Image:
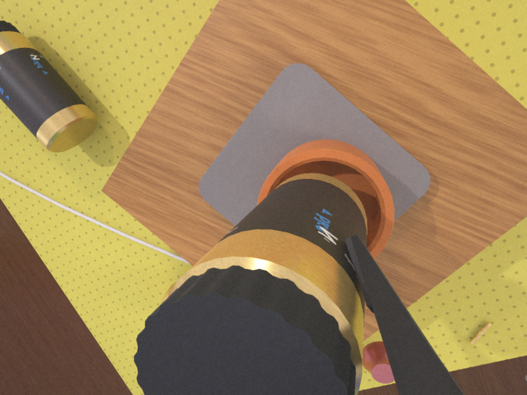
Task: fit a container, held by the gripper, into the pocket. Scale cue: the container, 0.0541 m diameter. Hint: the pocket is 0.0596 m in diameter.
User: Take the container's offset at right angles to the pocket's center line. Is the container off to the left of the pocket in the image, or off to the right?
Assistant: It's off to the left.
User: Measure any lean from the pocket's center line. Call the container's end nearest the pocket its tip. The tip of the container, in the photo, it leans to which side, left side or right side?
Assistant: right
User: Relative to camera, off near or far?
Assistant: Far
